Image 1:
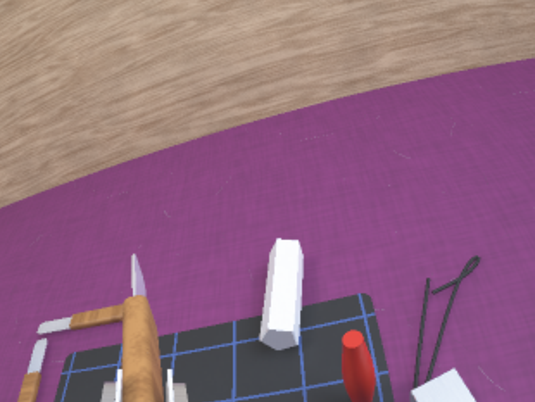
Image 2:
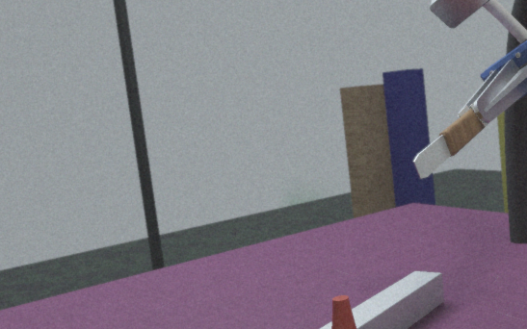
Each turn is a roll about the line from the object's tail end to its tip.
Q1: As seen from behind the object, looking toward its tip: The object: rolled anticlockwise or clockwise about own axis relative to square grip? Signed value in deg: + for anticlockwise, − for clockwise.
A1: 16
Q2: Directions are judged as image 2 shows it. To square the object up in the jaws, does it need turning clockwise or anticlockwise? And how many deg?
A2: Anticlockwise, 16 degrees
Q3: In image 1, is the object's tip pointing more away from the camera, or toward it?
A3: Away
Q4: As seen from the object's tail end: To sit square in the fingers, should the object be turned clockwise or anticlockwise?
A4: Clockwise
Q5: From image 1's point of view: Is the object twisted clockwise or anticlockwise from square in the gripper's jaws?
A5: Anticlockwise
